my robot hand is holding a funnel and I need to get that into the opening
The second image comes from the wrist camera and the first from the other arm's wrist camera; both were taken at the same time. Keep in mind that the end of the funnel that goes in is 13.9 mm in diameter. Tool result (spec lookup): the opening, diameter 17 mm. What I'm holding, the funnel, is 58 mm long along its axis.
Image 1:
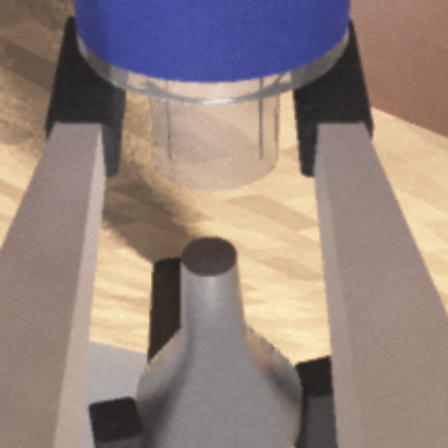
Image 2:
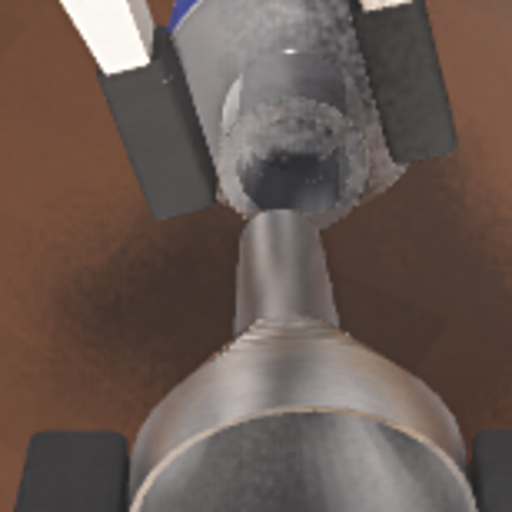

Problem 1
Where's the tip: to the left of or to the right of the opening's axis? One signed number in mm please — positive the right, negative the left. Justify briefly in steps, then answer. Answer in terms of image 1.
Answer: Tip at (209, 256), opening at (215, 154)
Gap along the axis ≈ 24.2 mm
Pushed straight in, it lands at (206, 157)
Its miss has a component of 9.3 px to the left
Scale that way ≈ 5.48 px/mm
Offset = 9.3 / 5.48 = 1.7 mm
=> -1.7
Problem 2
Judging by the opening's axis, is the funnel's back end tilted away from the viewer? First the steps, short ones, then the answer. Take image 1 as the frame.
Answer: Tip at (209, 256)
50 mm back along its center line: (219, 398)
If it were straight, that would be at (214, 415)
The difference has a component of 16.0 px away from the viewer
At about 3.23 px/mm, that's 16.0 / 3.23 = 5.0 mm
Its back end leans asin(5.0 / 50) = 6° that way, so its tip points toward the viewer
=> yes
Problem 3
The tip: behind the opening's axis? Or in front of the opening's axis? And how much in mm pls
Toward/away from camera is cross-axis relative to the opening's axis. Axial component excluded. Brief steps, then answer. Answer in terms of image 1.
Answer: Image 1: tip at (209, 256), opening at (215, 154)
Image 2: tip at (280, 243), opening at (293, 169)
Let g be the gap along the axis, d the offset away from image 1's camera, and s the offset to the right in image 1
s ≈ -1.7 mm
In image 1 it looks 20.2 mm out along the axis: 0.82 g - 0.58 d = 20.2
In image 2 it looks 10.2 mm out along the axis: 0.44 g + 0.87 d - 0.22 s = 10.2
Solving: g = 24.0 mm, d = -0.9 mm
=> in front, 0.9 mm
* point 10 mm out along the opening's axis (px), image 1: (216, 197)
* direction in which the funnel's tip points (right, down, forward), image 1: [-0.04, -0.86, -0.52]
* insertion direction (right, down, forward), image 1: [-0.02, -0.90, -0.43]
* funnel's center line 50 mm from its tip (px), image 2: (299, 490)
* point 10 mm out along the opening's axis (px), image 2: (293, 198)
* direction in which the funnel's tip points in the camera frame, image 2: [-0.07, -0.61, 0.79]
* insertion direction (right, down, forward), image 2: [-0.02, -0.54, 0.84]
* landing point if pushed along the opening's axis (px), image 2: (281, 166)
